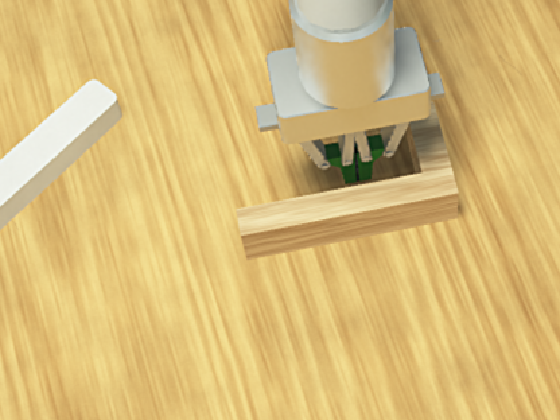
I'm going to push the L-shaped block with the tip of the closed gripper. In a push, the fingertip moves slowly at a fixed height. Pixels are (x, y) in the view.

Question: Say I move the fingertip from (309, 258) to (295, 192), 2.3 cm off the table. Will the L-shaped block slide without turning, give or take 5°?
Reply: No
